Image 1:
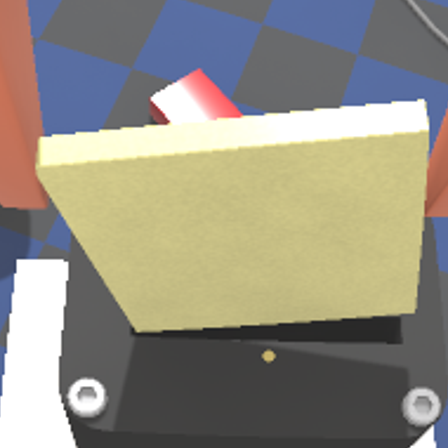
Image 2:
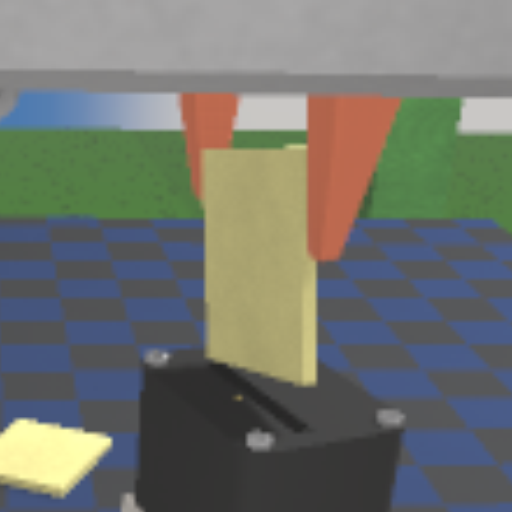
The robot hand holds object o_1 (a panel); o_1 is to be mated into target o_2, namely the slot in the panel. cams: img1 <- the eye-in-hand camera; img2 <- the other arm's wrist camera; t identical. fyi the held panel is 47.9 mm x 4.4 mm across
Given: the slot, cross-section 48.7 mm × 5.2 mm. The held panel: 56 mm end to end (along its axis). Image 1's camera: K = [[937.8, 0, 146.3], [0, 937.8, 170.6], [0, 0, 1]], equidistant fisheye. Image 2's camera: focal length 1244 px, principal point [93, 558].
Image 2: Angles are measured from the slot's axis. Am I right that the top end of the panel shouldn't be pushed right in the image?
No
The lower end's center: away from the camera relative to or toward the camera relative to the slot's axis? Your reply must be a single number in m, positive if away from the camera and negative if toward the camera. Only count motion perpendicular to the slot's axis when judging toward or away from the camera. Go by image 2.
0.000
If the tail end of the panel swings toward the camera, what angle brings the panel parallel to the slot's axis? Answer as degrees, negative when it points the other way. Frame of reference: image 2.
+11
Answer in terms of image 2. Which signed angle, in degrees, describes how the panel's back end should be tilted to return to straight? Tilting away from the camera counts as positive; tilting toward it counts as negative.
-11°
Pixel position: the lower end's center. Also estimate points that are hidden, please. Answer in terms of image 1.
[274, 312]
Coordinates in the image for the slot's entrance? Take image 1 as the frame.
[268, 326]
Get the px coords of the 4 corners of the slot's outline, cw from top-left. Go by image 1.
[132, 308], [400, 316], [402, 343], [130, 335]
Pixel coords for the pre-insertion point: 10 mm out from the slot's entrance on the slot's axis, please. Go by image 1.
[275, 305]
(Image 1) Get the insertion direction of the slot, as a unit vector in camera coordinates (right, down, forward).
[0.00, 0.51, 0.86]
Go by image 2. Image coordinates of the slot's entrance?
[256, 394]
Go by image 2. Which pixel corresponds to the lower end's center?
[258, 370]
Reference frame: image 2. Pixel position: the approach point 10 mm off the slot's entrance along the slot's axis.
[259, 360]
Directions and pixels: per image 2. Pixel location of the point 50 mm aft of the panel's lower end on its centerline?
[256, 175]
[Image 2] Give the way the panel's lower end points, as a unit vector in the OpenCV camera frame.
[0.06, 0.94, 0.33]
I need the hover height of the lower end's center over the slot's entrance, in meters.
0.007 m
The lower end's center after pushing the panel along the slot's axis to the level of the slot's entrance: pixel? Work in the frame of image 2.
[256, 395]
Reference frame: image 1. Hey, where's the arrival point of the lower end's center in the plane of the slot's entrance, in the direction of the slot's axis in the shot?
[269, 327]
